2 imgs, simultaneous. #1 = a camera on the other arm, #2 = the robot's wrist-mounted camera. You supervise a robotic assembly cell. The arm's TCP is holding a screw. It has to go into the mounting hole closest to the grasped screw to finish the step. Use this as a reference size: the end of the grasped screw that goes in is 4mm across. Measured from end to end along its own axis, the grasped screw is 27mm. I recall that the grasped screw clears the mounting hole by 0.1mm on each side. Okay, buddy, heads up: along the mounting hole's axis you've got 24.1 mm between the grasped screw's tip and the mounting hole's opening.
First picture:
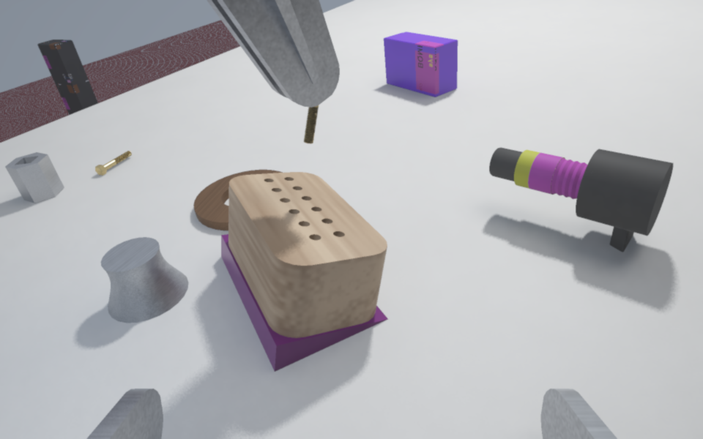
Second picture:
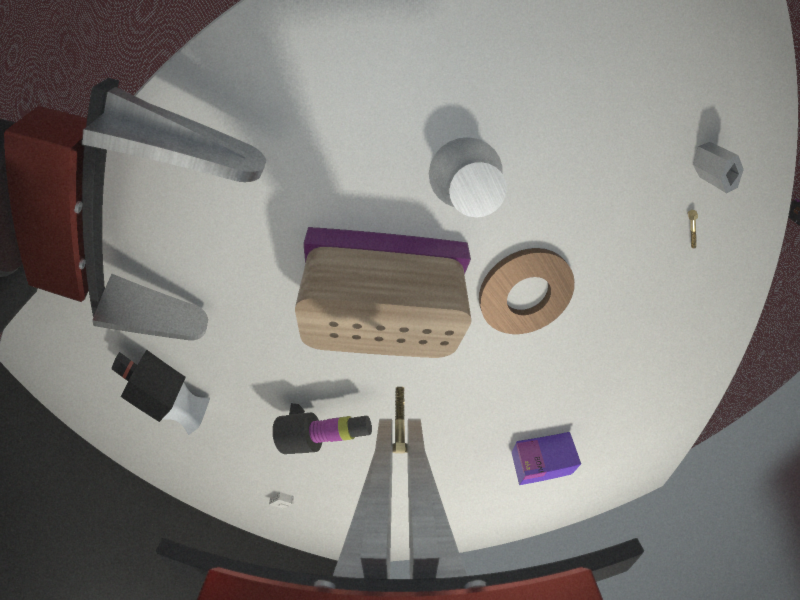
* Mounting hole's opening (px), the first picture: [306, 198]
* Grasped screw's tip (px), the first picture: [308, 142]
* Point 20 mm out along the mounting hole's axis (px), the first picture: [310, 151]
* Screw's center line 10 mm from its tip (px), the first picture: [312, 116]
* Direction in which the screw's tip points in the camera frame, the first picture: [-0.18, 0.90, 0.40]
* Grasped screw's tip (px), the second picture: [399, 387]
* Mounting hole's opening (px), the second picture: [401, 340]
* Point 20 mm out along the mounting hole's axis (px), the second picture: [401, 380]
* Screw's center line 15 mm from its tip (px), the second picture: [399, 422]
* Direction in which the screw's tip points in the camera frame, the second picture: [0.00, -0.83, 0.55]
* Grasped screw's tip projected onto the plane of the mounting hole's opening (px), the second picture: [399, 338]
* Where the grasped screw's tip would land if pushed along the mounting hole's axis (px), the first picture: [303, 199]
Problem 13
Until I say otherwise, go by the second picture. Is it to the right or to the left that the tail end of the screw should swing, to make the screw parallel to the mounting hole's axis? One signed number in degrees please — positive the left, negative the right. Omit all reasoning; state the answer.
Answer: 0
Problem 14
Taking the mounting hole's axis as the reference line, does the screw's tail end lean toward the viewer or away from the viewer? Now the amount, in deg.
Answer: 4 deg away
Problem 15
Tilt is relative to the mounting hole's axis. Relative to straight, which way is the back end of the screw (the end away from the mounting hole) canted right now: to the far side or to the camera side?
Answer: Far side
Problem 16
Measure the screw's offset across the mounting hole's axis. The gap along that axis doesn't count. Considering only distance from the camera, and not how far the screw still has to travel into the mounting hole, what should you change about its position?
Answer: Move it farther from the camera
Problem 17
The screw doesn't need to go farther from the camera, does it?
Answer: Yes, it does.
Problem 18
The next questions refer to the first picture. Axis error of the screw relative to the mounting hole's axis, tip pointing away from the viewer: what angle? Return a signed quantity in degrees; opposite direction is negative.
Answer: -2
